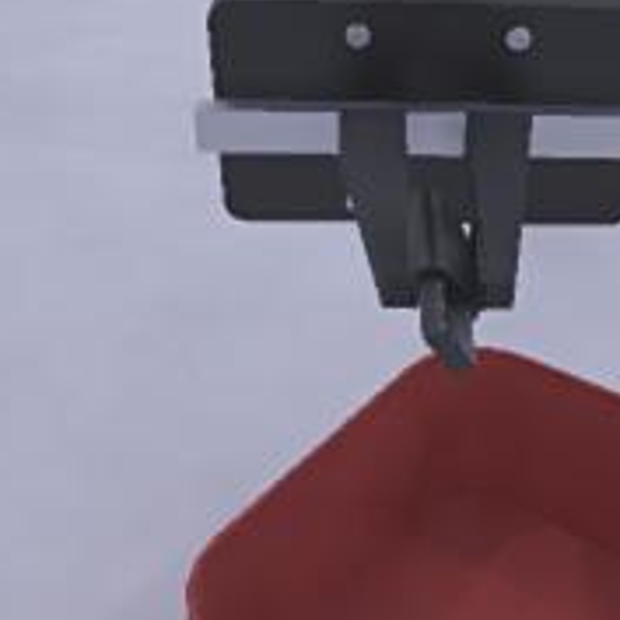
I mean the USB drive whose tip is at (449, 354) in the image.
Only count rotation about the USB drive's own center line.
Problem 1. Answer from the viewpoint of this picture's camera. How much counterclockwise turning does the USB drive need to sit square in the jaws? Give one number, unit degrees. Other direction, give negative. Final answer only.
-29.9
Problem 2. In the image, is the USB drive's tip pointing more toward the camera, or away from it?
Toward
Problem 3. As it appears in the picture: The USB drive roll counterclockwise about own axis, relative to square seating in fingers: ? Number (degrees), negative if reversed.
29.9
